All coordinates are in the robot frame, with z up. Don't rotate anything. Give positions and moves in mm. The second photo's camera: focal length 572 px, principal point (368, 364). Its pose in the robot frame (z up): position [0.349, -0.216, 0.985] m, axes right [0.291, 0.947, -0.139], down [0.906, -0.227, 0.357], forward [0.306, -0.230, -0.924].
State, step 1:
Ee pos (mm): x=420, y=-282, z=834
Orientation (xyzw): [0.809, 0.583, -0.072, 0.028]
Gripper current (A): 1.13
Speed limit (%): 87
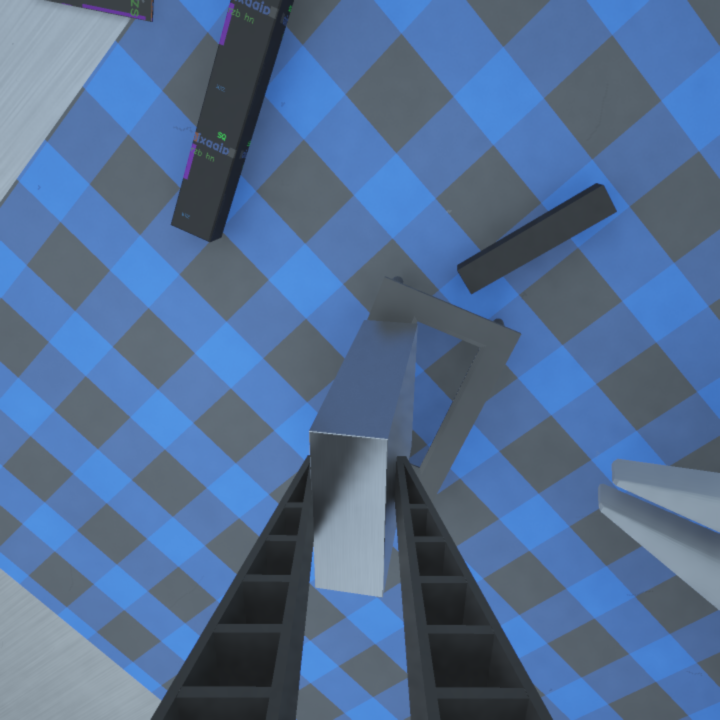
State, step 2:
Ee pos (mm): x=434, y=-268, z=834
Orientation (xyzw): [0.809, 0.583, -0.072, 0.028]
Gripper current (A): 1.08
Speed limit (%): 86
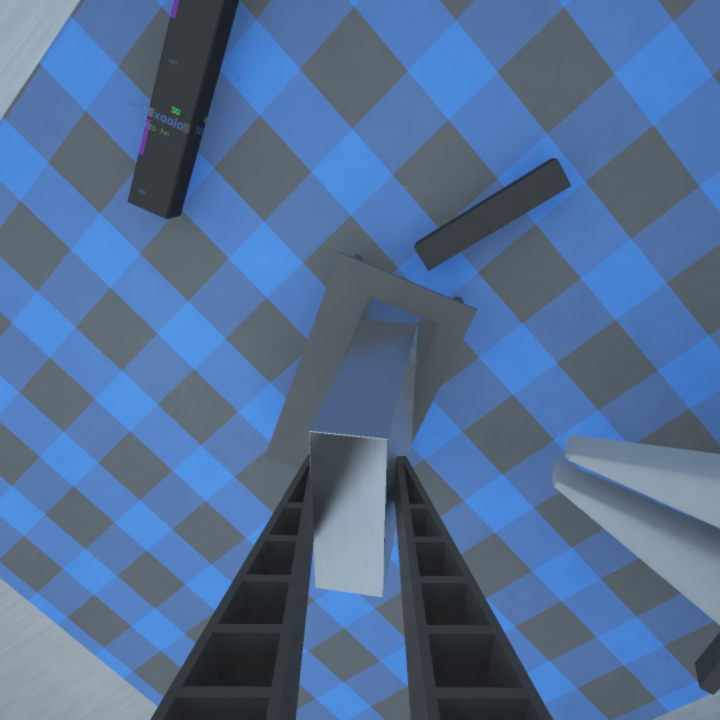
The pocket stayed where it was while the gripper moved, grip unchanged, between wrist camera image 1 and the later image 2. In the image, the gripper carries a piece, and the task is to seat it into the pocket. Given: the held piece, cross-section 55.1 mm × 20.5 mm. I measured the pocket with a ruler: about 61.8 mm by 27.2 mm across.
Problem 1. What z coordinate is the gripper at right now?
834
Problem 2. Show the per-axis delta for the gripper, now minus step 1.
x=14, y=14, z=0
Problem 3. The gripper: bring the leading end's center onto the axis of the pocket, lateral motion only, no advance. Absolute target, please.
x=433, y=-274, z=834
